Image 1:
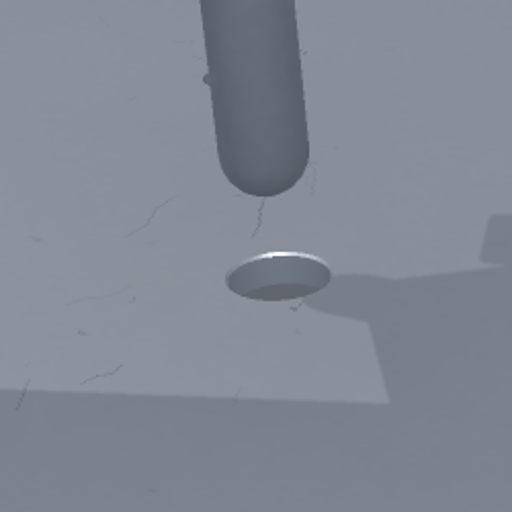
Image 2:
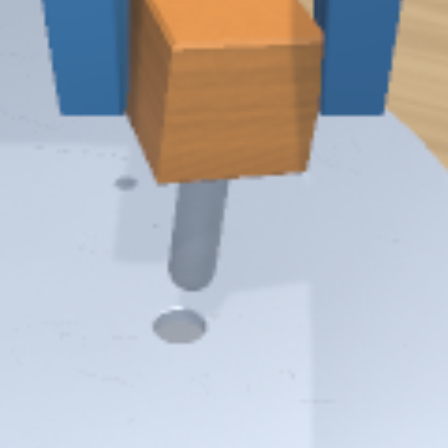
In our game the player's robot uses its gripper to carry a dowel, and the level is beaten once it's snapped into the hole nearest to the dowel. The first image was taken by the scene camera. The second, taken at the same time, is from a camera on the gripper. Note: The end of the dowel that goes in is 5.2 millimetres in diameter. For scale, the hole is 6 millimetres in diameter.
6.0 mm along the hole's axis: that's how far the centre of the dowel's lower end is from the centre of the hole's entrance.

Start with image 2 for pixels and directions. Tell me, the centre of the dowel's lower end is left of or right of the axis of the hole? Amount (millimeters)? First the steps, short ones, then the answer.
Tip at (189, 285), hole at (179, 325)
Gap along the axis ≈ 6.0 mm
Pushed straight in, it lands at (188, 326)
Its miss has a component of 9.1 px right
Scale that way ≈ 8.79 px/mm
Offset = 9.1 / 8.79 = 1.0 mm
So: 1.0 mm right

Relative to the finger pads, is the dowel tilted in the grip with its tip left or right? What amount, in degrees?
7 deg left

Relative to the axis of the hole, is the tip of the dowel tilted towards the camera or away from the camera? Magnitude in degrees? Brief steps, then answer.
Tip at (189, 285)
30 mm back along its center line: (222, 49)
If it were straight, that would be at (193, 46)
The difference has a component of 1.0 px towards the camera
At about 4.86 px/mm, that's 1.0 / 4.86 = 0.2 mm
Its top leans asin(0.2 / 30) = 0° that way
So: 0 deg

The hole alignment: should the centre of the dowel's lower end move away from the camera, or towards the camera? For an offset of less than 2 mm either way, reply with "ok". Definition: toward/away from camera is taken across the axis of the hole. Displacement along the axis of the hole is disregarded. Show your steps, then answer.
Image 2: tip at (189, 285), hole at (179, 325)
Image 1: tip at (267, 189), hole at (279, 276)
Let g be the gap along the axis, d the offset away from image 2's camera, and s the offset to the right in image 2
s ≈ 1.0 mm
In image 2 it looks 4.5 mm out along the axis: 0.75 g + 0.66 d = 4.5
In image 1 it looks -0.2 mm across the axis (right is positive): 0.98 d - 0.18 s = -0.2
Solving: g = 6.0 mm, d = 0.0 mm
So: ok
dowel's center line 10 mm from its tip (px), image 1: (250, 33)
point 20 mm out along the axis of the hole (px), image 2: (181, 181)
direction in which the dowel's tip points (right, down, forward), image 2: [-0.12, 0.84, 0.52]
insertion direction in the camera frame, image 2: [-0.03, 0.85, 0.52]
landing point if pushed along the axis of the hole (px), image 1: (275, 284)

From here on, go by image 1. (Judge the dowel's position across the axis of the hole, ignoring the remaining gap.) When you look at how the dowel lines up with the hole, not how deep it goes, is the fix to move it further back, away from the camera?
Yes
